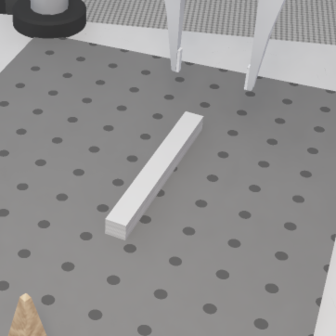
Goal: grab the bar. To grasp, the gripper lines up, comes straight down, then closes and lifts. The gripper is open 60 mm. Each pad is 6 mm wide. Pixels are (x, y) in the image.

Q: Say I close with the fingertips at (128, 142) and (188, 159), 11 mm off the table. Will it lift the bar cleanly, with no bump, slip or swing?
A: Yes
